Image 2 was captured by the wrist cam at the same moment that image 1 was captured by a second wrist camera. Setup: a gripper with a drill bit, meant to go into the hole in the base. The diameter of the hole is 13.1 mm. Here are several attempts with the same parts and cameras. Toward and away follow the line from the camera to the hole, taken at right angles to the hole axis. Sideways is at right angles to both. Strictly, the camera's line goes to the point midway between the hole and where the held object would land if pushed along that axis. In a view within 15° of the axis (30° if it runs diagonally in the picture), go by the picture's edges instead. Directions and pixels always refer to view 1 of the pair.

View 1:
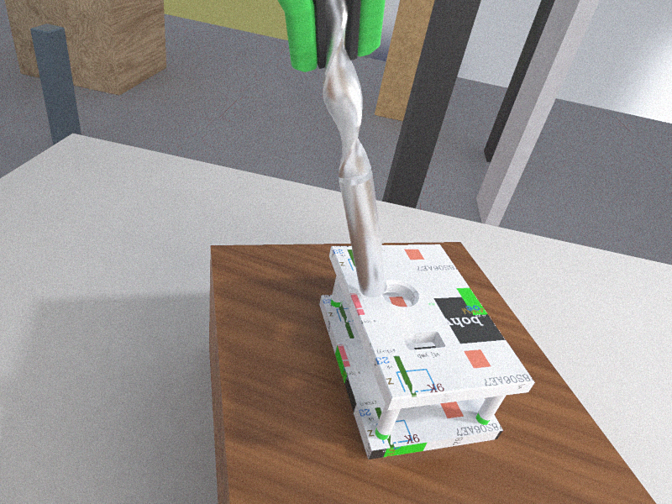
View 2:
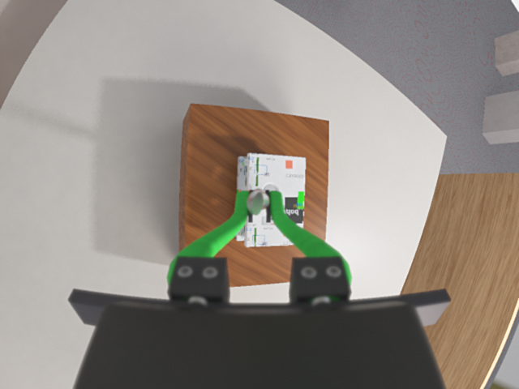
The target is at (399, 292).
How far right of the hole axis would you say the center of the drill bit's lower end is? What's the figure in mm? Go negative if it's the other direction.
-9.3

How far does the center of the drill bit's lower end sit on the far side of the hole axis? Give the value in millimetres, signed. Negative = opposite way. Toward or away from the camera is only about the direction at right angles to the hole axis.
-7.5

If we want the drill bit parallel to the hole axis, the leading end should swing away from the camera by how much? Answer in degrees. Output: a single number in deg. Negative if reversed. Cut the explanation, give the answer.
-11.4

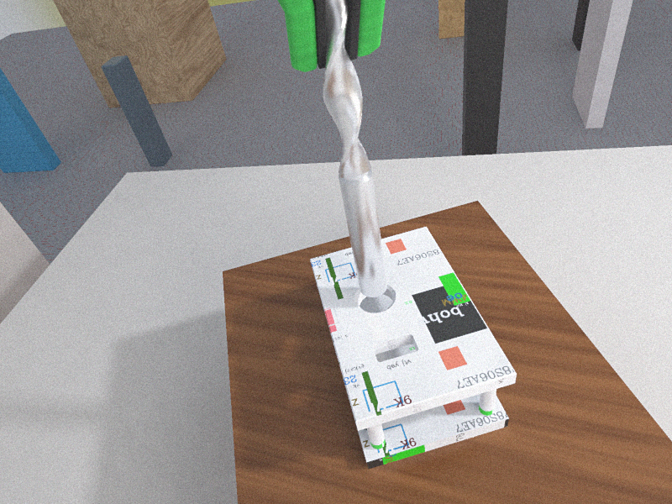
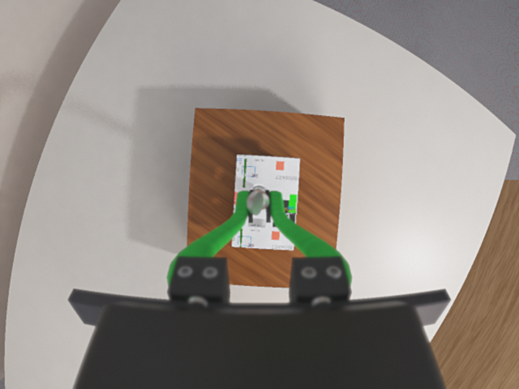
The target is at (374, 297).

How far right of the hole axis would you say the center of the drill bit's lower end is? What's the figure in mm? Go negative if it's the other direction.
0.0

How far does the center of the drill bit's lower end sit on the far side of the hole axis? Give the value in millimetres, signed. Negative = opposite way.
0.0

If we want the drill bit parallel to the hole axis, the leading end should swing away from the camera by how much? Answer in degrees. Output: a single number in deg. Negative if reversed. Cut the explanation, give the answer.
0.0

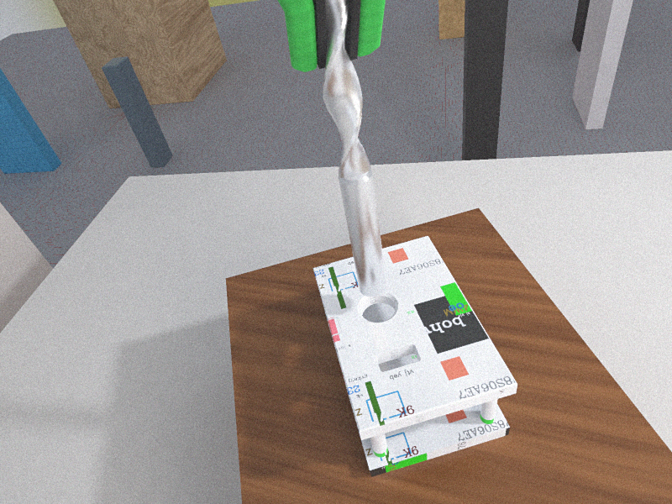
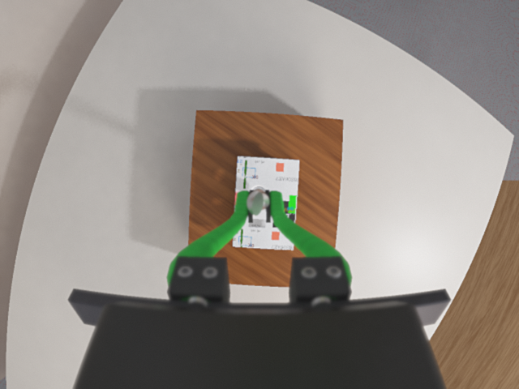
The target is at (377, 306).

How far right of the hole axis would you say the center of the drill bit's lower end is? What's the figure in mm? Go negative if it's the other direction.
-0.5

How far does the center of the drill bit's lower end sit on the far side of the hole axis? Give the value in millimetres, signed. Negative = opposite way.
+1.1

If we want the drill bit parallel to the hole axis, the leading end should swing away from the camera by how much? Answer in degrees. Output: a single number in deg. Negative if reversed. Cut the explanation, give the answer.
-0.1

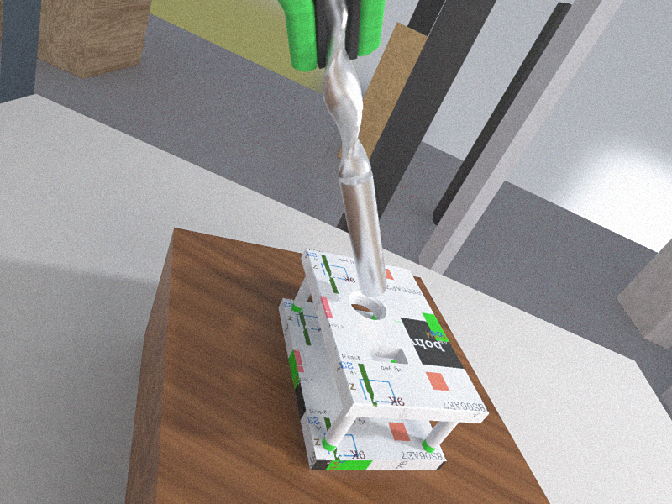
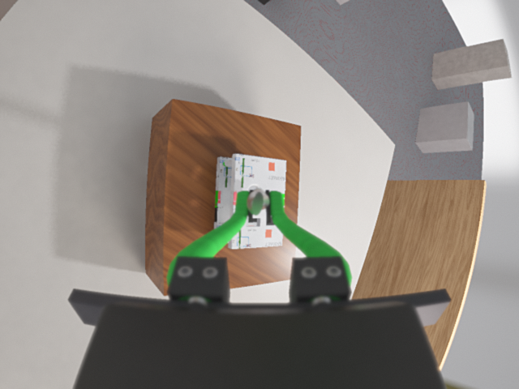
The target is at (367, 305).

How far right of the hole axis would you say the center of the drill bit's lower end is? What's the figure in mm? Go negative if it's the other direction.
-1.2

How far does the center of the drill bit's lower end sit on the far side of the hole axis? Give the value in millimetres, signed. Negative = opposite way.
-1.1

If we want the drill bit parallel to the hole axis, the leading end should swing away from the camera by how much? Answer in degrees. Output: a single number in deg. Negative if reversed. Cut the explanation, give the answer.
-23.3
